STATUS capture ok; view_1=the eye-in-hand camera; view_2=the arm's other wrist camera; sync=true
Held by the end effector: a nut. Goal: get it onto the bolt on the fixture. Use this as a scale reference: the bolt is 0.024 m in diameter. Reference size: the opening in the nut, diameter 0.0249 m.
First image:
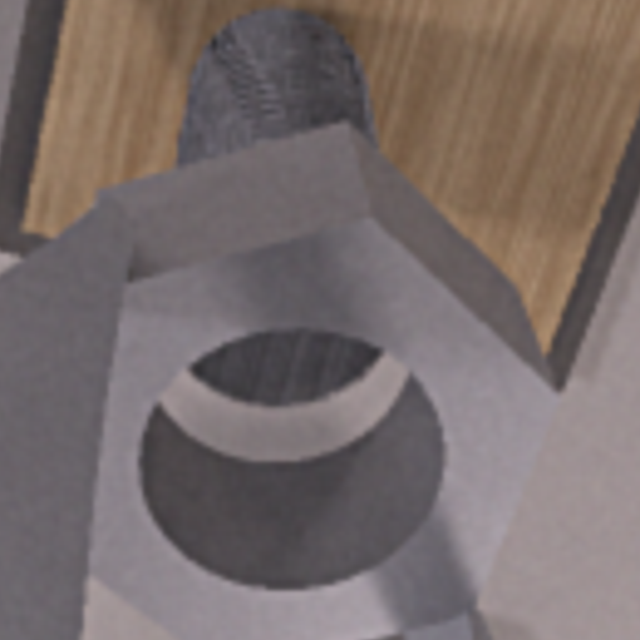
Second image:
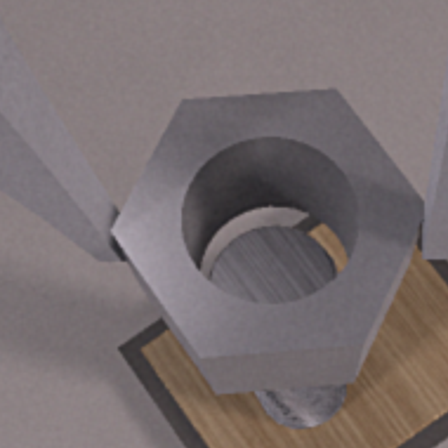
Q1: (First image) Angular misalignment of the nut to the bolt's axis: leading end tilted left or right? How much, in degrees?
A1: left, 3 deg
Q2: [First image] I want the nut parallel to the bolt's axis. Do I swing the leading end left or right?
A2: right
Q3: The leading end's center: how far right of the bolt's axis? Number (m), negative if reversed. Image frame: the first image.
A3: 0.000
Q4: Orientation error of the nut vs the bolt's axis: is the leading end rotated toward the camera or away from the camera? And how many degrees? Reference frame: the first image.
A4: toward, 3 deg
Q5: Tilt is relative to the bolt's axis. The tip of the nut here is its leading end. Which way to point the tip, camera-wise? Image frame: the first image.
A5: Away from the camera.
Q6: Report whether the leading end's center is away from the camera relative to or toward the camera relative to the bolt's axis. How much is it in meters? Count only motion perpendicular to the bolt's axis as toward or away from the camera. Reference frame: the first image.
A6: away, 0.002 m
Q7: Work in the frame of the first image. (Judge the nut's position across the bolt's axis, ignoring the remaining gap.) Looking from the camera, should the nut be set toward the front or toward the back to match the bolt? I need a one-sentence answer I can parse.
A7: It should be set toward the front.
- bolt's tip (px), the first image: (277, 303)
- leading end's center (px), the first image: (279, 346)
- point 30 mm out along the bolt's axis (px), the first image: (277, 455)
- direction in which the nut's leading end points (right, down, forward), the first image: [-0.05, -0.54, 0.84]
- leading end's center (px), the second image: (275, 276)
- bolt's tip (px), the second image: (271, 285)
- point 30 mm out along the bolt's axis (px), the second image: (245, 201)
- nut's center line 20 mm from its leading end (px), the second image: (270, 220)
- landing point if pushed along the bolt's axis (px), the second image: (279, 290)
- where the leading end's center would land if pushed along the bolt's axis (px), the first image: (279, 319)
